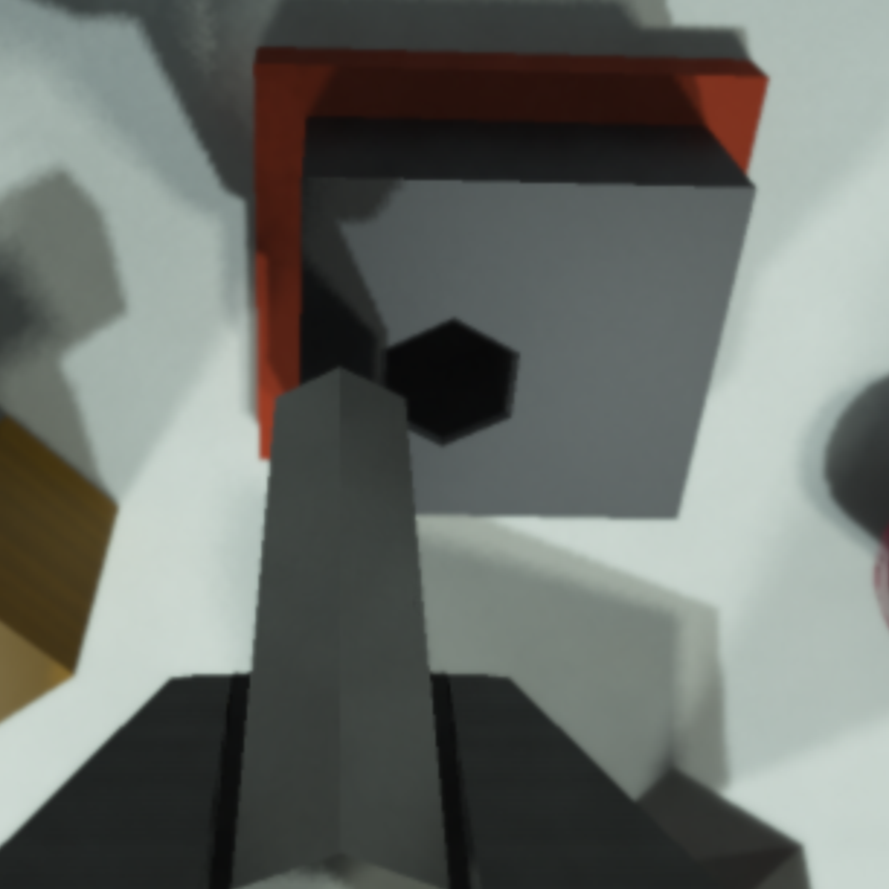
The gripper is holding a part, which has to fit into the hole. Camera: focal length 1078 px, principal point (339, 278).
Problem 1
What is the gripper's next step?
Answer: Move the part 10.7 mm right. Then guide it straight in.
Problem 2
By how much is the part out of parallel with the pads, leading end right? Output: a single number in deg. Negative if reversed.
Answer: 0.0
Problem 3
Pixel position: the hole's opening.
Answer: (447, 384)
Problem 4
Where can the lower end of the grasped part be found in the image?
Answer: (339, 428)
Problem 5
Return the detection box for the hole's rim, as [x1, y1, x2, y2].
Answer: [384, 326, 512, 438]
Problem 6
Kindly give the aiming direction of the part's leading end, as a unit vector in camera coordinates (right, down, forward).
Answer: [0.00, -0.49, 0.87]
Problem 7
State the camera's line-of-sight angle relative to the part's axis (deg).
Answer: 37.4
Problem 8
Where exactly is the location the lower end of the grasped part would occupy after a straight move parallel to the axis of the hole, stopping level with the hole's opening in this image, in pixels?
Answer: (339, 392)
